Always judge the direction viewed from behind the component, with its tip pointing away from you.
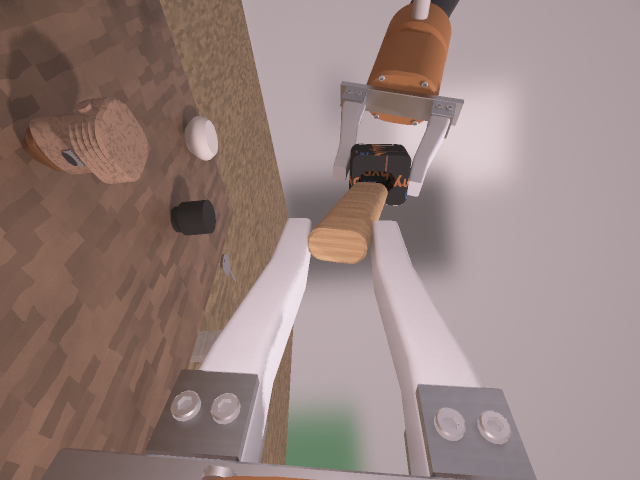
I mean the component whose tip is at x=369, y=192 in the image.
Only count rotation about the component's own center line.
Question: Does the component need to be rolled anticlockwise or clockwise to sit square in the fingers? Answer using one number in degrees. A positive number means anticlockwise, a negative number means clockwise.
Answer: 0.9

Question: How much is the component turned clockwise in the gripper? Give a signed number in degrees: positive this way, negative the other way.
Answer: 0.9
